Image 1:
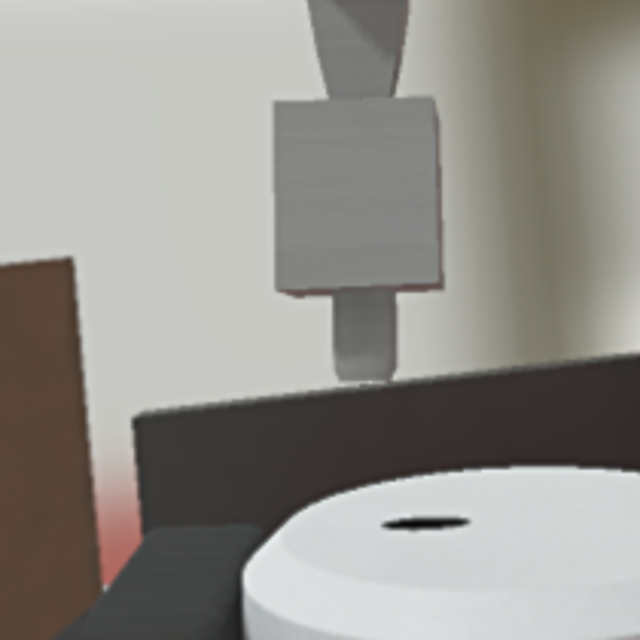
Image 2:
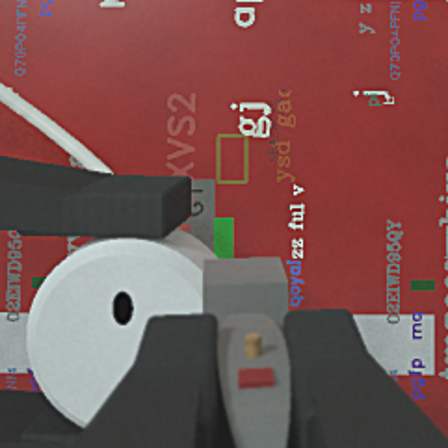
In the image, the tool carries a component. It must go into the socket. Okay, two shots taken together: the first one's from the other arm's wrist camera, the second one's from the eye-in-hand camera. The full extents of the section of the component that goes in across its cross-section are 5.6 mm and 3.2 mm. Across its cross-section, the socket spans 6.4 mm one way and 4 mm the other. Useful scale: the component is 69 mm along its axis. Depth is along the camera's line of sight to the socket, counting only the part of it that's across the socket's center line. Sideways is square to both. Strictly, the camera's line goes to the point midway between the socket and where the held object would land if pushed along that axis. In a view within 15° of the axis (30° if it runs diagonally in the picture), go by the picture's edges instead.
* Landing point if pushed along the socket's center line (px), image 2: [244, 275]
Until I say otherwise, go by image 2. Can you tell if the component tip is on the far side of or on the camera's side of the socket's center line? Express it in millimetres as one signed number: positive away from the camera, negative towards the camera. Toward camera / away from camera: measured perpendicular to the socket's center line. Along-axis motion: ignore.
-17
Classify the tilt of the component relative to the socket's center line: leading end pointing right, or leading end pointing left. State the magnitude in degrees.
Left, 6°
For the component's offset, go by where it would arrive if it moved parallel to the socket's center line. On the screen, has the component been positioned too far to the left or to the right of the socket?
It has been positioned too far to the right.
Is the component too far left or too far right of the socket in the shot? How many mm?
Right, 16 mm
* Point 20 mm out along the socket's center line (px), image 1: [425, 241]
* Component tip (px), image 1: [366, 381]
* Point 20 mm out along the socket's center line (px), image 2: [89, 349]
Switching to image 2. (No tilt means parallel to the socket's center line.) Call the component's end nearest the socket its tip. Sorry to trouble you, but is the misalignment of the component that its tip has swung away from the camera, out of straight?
Yes
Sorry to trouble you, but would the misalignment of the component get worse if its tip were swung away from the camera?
Yes
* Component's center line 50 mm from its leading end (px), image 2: [253, 403]
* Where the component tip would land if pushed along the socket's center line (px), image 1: [366, 459]
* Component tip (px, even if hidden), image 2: [240, 286]
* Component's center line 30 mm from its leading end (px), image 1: [360, 48]
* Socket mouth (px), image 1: [426, 523]
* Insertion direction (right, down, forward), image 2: [0.00, -0.05, 1.00]
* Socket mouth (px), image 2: [122, 308]
